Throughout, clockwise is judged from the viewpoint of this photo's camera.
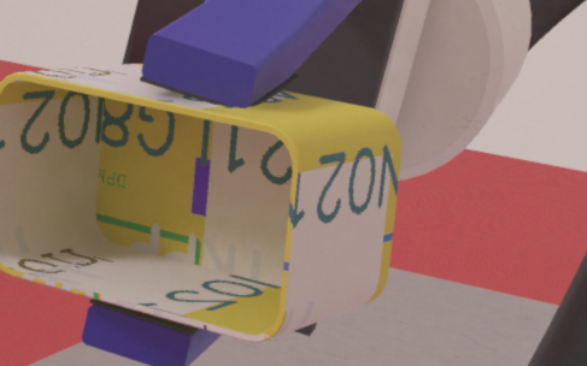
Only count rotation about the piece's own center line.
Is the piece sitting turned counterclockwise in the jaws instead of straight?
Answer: Yes
